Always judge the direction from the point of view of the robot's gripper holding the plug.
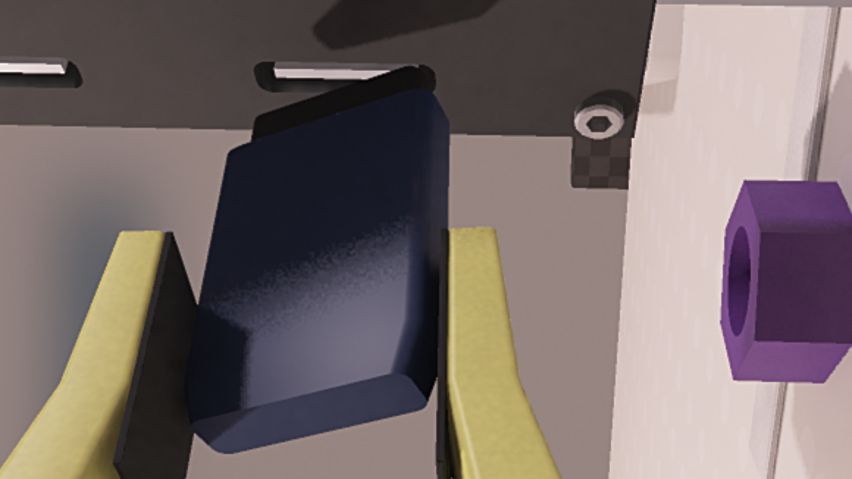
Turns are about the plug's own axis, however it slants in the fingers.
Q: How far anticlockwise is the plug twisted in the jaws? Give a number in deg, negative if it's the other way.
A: 21
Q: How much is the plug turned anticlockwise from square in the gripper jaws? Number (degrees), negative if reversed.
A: 21
